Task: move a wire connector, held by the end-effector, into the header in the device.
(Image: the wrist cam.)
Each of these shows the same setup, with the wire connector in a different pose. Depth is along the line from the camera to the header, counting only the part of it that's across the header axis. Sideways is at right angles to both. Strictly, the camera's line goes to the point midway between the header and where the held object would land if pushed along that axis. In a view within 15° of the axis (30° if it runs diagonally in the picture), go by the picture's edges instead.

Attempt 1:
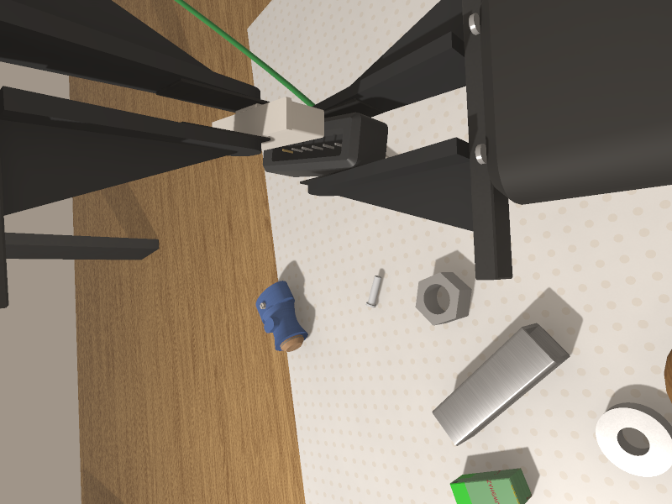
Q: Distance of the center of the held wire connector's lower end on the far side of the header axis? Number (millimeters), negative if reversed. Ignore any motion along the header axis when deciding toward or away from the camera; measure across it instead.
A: -0.8
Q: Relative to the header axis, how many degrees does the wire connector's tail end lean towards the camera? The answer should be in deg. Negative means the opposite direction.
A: 4
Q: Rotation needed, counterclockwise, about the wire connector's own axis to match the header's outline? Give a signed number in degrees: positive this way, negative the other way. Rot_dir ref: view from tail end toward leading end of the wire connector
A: -4
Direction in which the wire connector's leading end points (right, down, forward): [0.69, -0.05, 0.72]

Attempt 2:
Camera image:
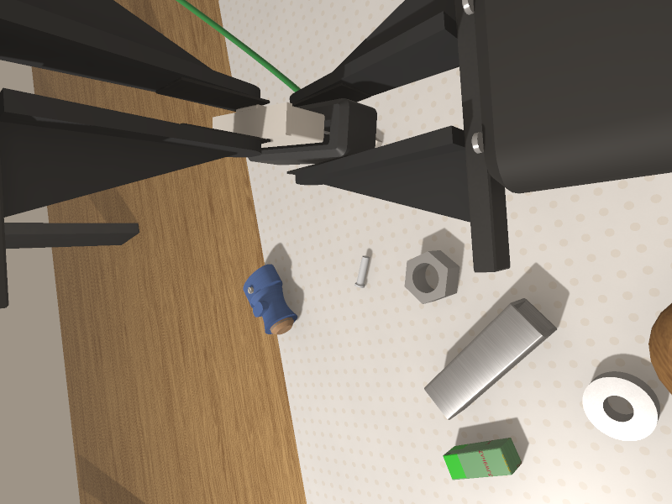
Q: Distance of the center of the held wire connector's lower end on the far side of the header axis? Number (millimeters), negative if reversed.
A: 0.2
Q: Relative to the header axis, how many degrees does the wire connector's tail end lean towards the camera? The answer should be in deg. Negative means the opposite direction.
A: 0
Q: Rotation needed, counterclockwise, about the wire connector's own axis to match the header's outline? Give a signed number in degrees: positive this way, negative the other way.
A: 0
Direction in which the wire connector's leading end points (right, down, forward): [0.69, -0.05, 0.72]

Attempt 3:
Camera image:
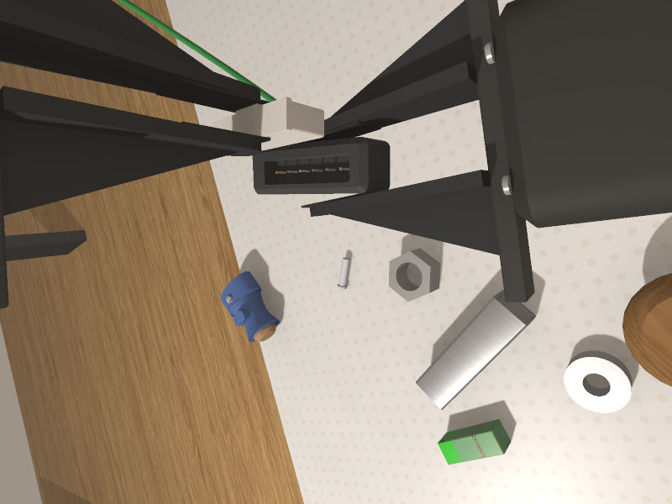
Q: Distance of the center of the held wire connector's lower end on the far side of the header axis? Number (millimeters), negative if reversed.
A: 6.2
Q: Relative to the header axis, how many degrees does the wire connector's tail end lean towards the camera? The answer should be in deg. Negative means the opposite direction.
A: -7
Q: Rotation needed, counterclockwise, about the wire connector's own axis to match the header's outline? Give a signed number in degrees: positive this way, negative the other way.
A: -3
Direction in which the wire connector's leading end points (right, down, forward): [0.69, -0.05, 0.72]

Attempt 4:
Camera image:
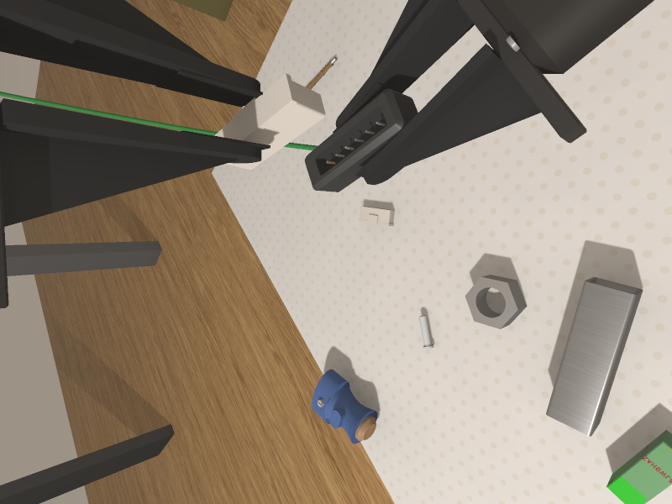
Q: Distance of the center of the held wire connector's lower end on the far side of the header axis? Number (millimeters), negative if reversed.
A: -2.0
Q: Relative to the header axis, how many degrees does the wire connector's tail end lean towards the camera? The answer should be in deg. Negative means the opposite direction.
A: 3
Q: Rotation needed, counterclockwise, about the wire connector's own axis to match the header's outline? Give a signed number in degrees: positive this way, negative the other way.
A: 3
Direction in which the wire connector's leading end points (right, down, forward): [0.63, 0.02, 0.78]
